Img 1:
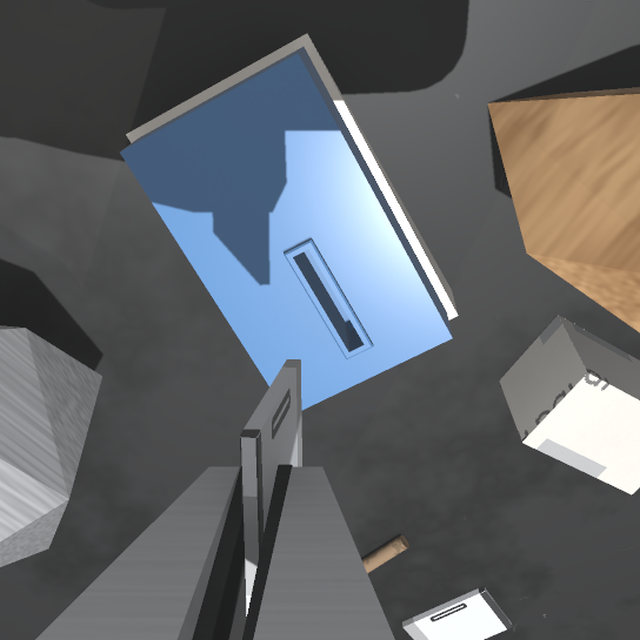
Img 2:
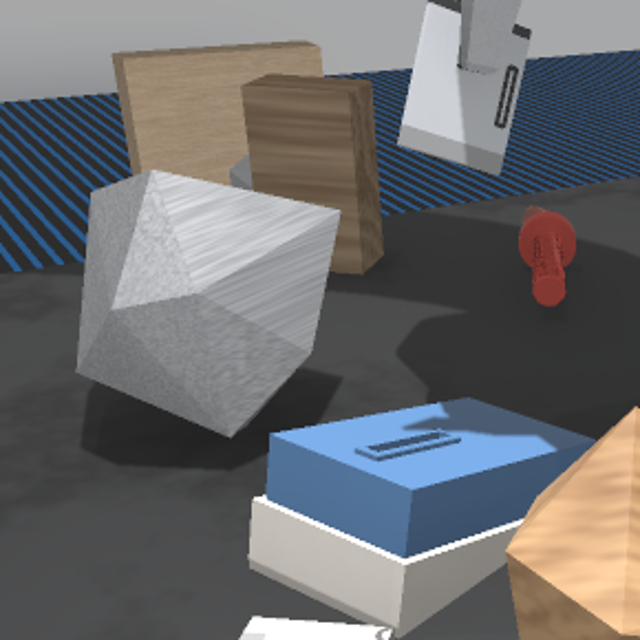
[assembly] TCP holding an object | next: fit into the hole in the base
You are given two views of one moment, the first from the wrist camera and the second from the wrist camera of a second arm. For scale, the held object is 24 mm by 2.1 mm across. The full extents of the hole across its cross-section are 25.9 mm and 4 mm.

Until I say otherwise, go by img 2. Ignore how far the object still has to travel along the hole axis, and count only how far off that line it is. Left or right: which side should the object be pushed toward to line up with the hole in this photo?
left
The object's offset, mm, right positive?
1.9 mm
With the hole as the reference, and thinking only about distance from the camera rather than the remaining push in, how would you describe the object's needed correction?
Closer to the camera
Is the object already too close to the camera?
No
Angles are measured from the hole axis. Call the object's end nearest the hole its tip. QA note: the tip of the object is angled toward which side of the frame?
Left
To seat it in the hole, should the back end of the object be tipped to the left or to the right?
left
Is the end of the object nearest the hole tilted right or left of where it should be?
left
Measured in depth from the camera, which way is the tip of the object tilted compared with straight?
Toward the camera
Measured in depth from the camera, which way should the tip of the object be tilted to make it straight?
Away from the camera
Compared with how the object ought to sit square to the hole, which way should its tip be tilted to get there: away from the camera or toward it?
Away from the camera
